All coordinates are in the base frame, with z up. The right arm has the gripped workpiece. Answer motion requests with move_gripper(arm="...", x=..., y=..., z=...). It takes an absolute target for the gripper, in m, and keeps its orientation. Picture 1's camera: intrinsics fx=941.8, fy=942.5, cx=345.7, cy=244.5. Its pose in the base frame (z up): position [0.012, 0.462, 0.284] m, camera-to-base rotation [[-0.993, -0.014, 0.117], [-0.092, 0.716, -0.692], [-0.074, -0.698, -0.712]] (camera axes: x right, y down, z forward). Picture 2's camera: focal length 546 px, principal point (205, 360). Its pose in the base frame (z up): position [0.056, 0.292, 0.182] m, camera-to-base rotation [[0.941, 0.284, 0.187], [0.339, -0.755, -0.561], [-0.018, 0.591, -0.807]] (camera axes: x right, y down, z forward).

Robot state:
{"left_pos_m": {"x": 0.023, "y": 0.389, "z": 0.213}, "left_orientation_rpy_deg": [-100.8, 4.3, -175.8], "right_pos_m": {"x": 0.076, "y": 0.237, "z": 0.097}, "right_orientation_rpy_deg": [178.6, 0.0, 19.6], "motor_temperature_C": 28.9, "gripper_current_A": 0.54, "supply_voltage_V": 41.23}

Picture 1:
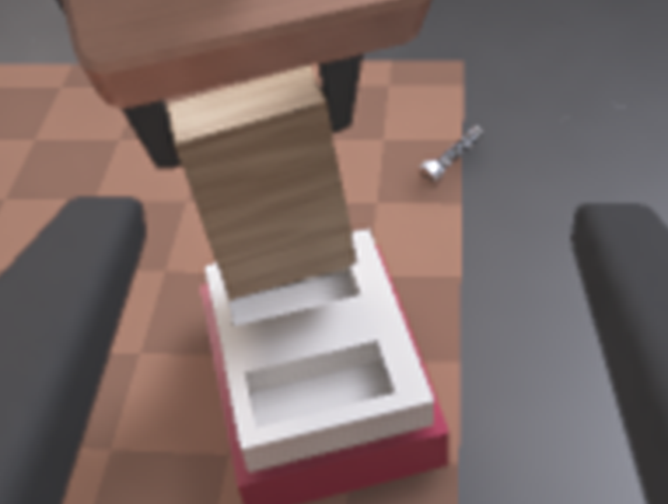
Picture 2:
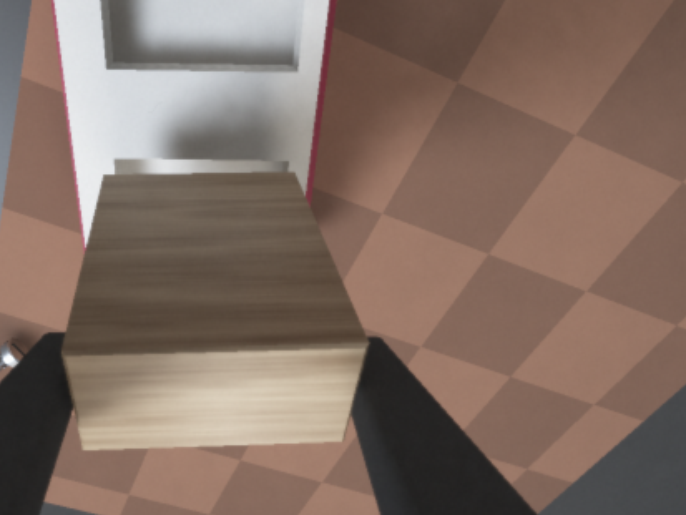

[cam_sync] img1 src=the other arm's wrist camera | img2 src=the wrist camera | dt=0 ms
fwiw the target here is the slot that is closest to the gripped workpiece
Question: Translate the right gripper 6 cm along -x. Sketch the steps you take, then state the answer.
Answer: Now at {"x": 0.076, "y": 0.237, "z": 0.097}
Move by {"x": -0.060, "y": 0.000, "z": 0.000}
x: 0.076 - 0.060 = 0.016
y: 0.237 + 0.000 = 0.237
z: 0.097 + 0.000 = 0.097
=> move_gripper(arm="right", x=0.016, y=0.237, z=0.097)
